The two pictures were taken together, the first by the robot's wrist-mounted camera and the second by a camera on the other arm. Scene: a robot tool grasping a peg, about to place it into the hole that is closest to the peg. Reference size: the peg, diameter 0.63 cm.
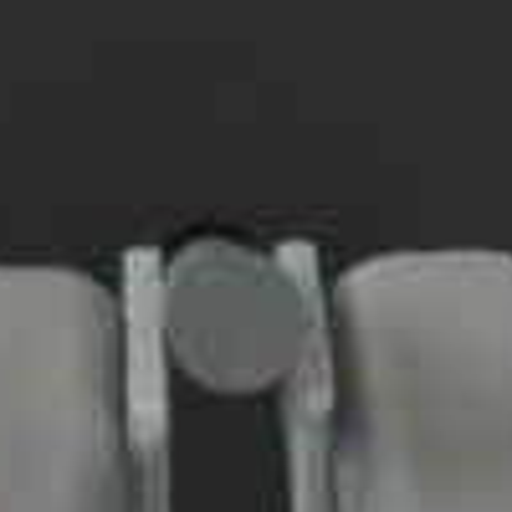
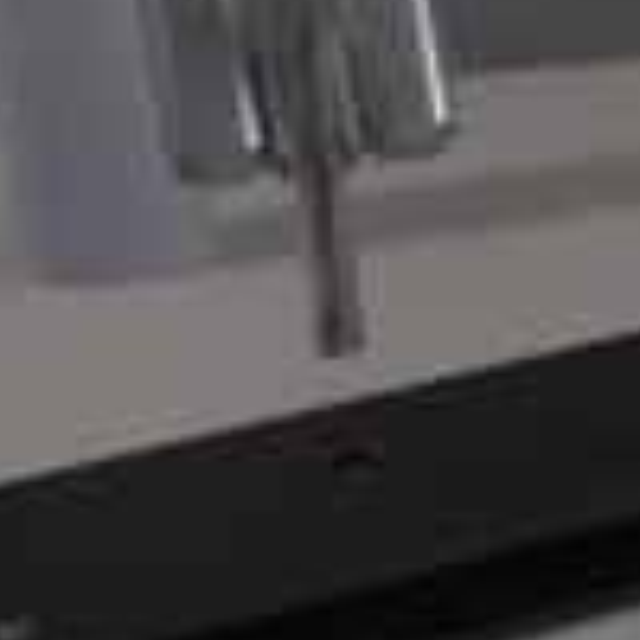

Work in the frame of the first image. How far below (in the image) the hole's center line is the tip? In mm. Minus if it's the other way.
+0.3
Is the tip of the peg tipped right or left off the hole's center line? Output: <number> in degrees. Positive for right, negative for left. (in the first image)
0
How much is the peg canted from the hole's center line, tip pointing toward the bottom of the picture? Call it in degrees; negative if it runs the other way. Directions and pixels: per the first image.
0
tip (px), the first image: [212, 290]
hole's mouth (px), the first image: [208, 280]
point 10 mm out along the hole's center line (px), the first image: [211, 283]
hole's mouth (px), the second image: [353, 461]
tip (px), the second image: [340, 348]
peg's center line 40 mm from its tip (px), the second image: [301, 15]
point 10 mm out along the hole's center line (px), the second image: [344, 387]
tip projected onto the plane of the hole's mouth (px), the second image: [352, 461]
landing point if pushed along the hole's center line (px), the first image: [209, 284]
